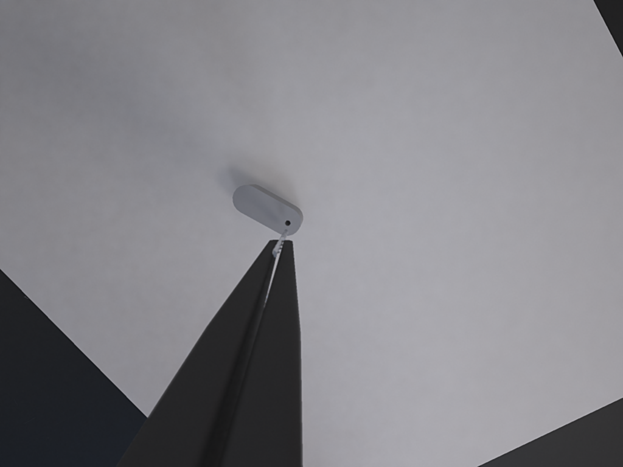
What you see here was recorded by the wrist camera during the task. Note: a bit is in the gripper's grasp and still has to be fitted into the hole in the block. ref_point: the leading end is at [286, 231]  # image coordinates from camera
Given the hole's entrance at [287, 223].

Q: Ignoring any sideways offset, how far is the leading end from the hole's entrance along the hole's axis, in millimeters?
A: Hard to tell from nearly end-on: roughly 0 to 11 mm. A side view would help.

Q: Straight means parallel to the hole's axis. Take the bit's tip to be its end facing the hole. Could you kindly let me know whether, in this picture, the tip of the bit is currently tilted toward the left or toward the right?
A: The tip is tilted toward the left.

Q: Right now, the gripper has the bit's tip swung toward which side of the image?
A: Left

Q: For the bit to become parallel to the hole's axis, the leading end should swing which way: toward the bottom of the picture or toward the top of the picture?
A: Up

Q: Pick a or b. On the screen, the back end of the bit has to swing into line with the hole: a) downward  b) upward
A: a
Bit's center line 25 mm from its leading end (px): [282, 239]

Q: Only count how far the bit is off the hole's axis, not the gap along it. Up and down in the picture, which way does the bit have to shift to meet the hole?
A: Up

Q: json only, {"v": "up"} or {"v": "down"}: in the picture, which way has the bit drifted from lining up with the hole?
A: {"v": "down"}
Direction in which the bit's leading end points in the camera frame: [-0.02, -0.17, 0.99]
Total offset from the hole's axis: 4.1 mm
